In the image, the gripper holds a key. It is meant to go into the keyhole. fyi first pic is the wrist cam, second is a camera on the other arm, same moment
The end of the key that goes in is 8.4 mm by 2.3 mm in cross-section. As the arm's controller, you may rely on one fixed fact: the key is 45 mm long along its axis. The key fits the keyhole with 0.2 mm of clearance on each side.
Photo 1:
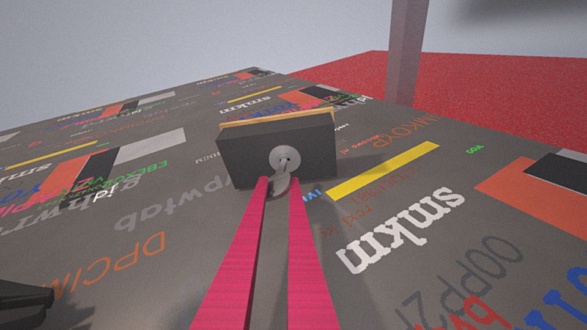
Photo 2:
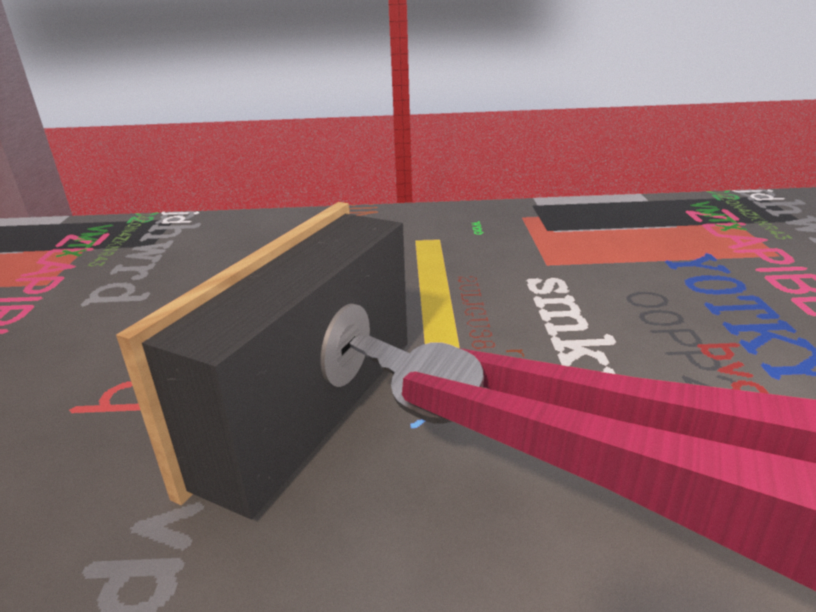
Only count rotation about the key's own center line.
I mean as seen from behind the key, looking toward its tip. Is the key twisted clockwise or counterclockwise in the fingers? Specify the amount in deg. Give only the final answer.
31 degrees counterclockwise
